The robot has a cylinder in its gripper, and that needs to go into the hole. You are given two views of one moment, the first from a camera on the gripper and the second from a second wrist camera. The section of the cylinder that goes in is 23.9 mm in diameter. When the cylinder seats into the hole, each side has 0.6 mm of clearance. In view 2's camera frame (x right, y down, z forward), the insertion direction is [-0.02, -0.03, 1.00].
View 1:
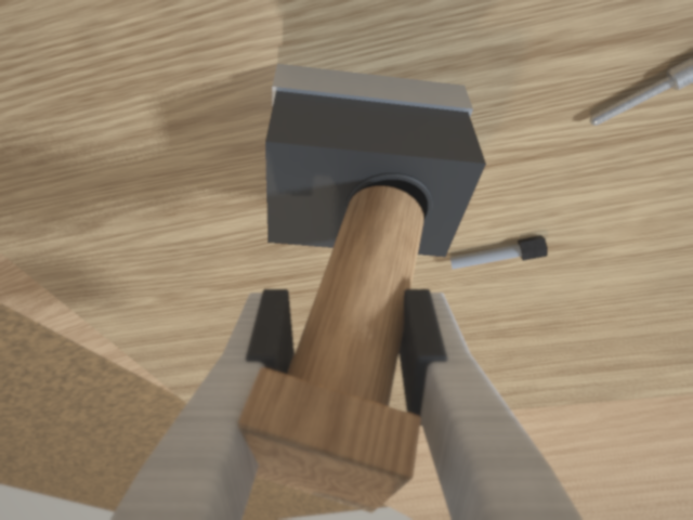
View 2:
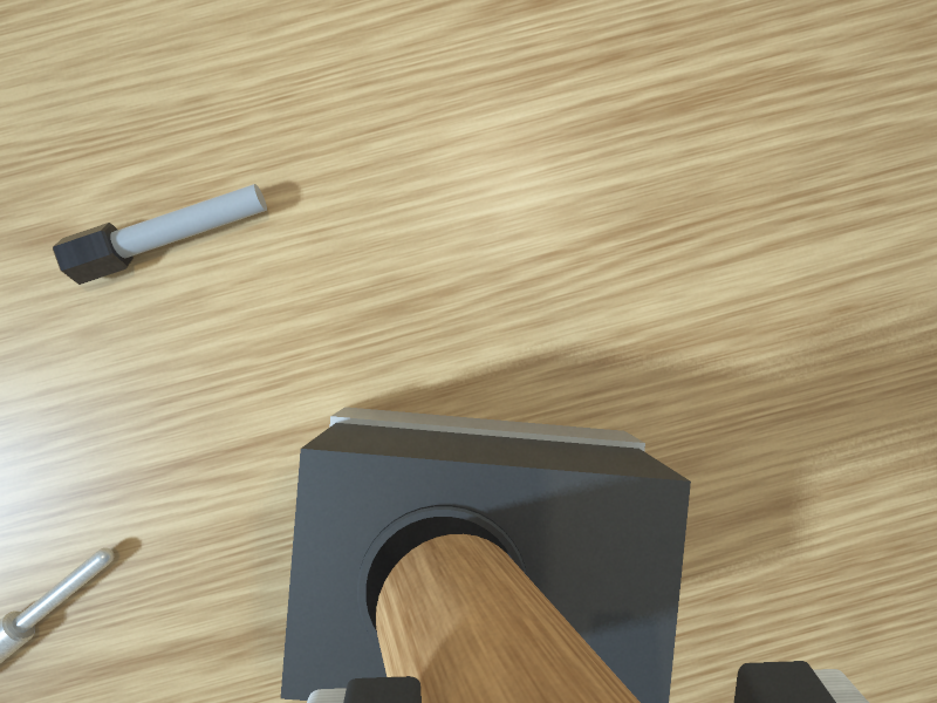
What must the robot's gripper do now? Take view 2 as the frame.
Tilt the cylinder's rear end 14° to the left, pivoting on its tip. Move the cylinder 0.1 cm to the left and 0.1 cm toward the viewer. Then push it straight in.
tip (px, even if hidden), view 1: (385, 213)
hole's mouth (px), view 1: (389, 210)
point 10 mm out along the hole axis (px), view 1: (391, 232)
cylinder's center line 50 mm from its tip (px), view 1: (348, 349)
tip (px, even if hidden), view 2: (450, 605)
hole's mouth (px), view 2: (442, 592)
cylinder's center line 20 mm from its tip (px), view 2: (486, 674)
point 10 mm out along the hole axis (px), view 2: (441, 621)
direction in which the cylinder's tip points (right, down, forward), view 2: [-0.25, -0.03, 0.97]
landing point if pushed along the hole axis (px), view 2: (450, 598)
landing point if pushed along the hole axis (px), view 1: (385, 207)
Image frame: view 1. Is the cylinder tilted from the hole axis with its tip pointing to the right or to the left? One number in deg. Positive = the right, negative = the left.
14
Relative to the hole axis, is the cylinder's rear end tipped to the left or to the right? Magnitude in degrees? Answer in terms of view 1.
left, 14°
